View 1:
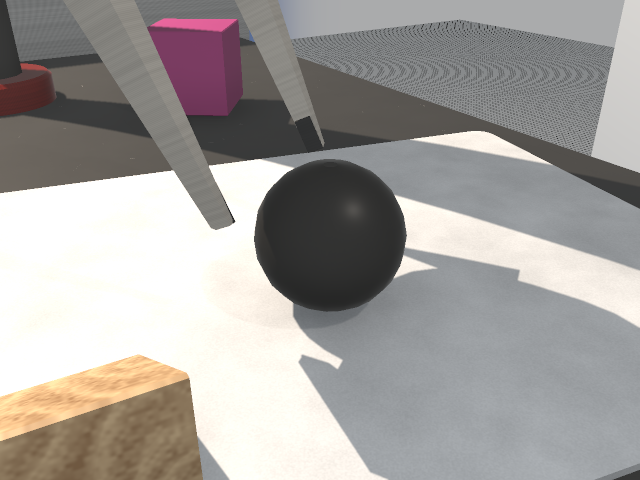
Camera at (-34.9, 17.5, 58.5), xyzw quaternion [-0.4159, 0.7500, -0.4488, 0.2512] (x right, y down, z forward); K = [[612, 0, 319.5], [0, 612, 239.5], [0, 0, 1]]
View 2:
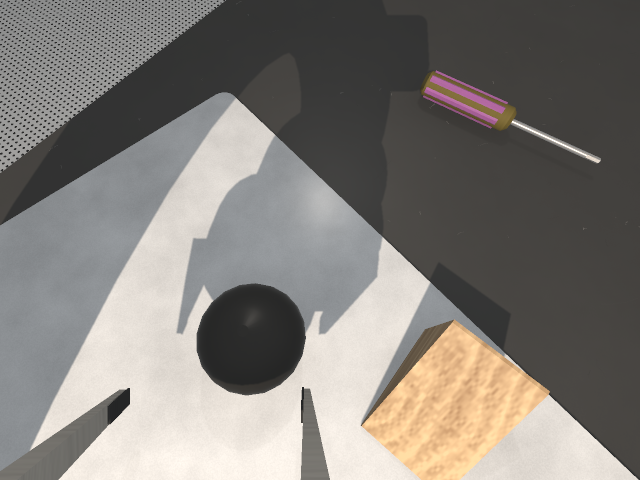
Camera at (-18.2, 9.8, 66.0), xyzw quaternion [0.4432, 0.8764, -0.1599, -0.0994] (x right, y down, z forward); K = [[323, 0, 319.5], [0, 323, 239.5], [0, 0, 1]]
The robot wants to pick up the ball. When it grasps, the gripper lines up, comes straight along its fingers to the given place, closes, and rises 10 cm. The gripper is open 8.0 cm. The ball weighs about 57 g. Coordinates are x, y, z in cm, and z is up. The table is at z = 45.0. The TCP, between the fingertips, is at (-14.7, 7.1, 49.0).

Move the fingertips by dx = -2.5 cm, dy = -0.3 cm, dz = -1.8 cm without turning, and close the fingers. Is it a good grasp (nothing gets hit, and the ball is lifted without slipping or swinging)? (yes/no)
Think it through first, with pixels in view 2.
Open fingertips: (179, 348) and (325, 348)
Their height above the table: 2.3 cm
Way in: clear.
The fingers overlap it by 3.1 cm from their tips.
Width at the pads: 5.5 cm
Once gripped, the pads press on it about 10° from head-on.
Weight: about 57 g
Center of mass: (252, 336)
The pads can hold that.
Answer: yes
